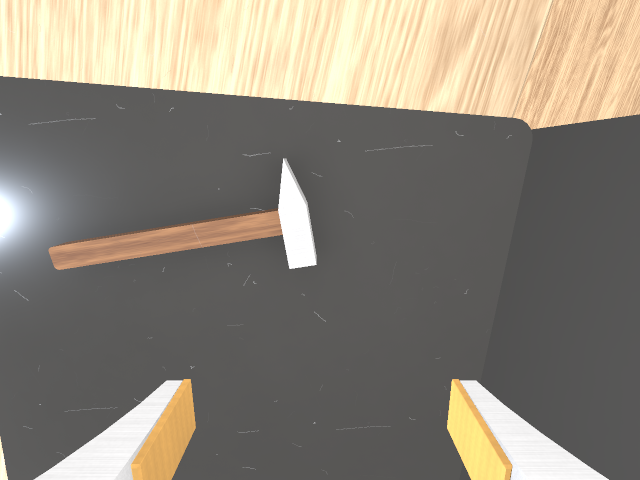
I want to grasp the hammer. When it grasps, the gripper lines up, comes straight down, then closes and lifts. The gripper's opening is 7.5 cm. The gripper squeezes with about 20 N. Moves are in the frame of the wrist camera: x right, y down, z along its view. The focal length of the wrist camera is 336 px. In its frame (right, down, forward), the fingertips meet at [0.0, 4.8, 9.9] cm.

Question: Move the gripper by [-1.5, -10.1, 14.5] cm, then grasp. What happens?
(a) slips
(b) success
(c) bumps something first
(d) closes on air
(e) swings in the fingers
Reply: b

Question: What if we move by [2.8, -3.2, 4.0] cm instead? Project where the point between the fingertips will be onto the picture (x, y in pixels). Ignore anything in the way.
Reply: [389, 278]

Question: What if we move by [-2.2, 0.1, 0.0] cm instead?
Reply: [247, 408]

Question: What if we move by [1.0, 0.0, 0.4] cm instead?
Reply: [353, 396]
